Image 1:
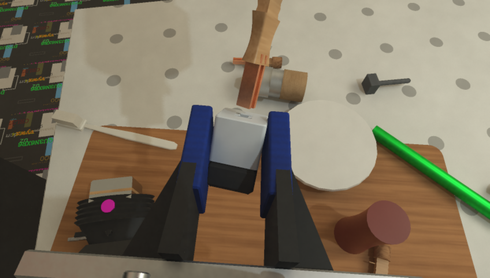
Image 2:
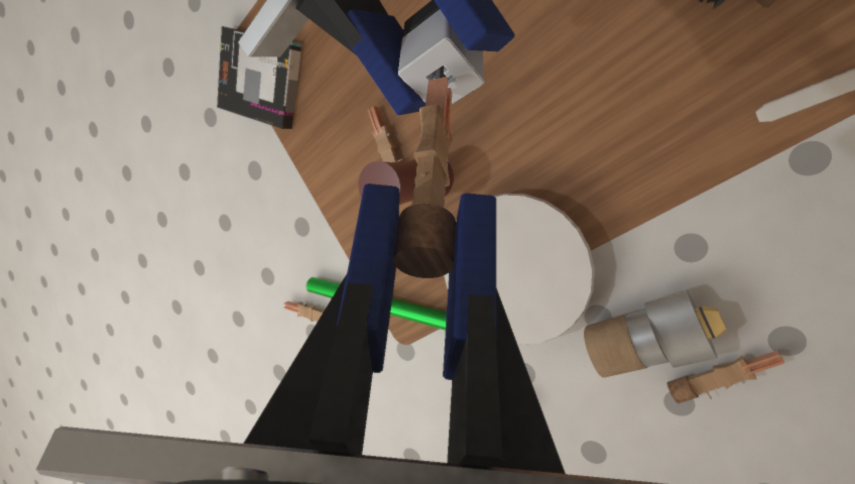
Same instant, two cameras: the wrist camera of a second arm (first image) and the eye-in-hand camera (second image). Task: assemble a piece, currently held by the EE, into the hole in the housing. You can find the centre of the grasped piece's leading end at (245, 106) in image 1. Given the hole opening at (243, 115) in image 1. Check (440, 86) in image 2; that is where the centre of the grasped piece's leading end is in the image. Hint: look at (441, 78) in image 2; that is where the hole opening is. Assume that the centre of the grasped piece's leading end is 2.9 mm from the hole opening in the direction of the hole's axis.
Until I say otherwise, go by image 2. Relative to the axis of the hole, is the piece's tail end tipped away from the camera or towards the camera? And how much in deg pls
away, 1.8°
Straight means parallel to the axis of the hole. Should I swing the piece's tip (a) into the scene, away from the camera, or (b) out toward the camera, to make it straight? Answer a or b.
a
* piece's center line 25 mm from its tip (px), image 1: (265, 23)
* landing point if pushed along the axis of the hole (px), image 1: (244, 115)
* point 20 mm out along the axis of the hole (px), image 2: (439, 135)
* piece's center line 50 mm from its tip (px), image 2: (423, 263)
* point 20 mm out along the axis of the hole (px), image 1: (255, 50)
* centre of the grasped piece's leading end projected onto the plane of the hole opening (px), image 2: (440, 78)
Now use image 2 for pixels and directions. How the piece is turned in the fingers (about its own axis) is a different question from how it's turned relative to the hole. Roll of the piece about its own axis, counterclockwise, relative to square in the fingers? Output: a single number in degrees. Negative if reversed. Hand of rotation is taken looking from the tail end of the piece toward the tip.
21.9
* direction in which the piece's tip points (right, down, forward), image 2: [0.08, -0.84, 0.54]
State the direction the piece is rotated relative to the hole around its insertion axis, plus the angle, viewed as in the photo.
clockwise, 20.8°
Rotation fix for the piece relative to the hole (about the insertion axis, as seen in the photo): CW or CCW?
CCW
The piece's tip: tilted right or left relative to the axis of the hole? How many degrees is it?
right, 2.2°
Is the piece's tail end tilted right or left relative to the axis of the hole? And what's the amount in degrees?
left, 2.2°
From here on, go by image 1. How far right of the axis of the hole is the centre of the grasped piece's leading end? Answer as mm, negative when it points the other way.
0
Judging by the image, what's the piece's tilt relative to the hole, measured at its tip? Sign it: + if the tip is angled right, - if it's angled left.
-2.8°
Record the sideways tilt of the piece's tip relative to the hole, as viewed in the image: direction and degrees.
Left, 2.8°
